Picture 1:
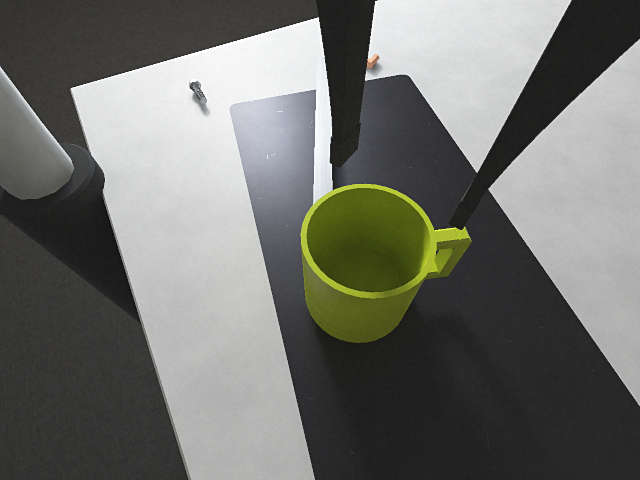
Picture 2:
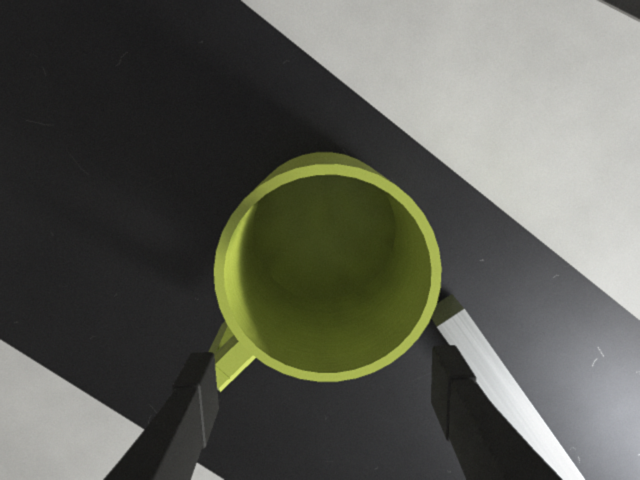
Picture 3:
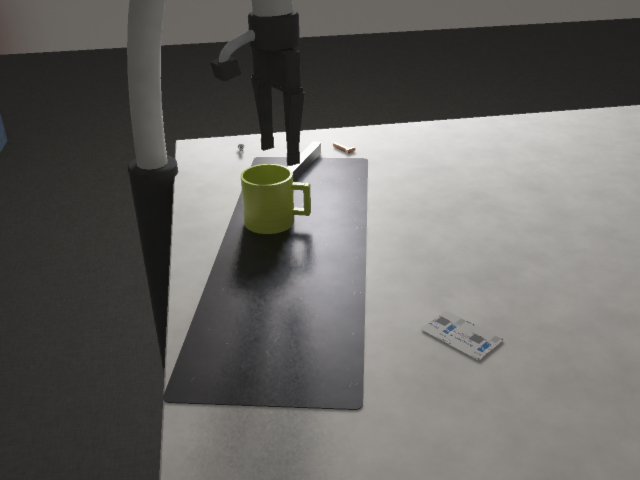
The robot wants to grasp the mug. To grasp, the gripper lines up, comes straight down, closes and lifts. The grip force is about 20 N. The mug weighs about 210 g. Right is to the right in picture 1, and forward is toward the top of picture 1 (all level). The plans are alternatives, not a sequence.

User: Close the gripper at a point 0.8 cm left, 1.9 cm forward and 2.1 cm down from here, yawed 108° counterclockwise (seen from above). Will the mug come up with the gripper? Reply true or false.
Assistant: false

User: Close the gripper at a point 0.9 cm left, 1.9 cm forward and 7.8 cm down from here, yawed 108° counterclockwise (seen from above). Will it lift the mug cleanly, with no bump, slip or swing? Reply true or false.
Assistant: true

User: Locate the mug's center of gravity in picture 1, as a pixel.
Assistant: (368, 271)

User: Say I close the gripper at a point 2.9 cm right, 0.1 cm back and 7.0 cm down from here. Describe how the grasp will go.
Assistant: A finger hits the mug on the way in.

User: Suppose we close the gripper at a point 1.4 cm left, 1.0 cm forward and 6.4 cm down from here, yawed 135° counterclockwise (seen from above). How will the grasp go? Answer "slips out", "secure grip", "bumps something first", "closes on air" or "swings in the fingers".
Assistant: secure grip

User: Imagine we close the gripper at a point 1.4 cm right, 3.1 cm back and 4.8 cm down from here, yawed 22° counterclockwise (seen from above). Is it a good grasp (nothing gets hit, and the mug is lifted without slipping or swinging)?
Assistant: Yes

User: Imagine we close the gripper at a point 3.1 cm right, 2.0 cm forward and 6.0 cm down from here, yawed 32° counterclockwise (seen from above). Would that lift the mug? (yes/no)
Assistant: no

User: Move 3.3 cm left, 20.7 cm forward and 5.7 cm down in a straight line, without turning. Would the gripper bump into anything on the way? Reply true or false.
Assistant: false
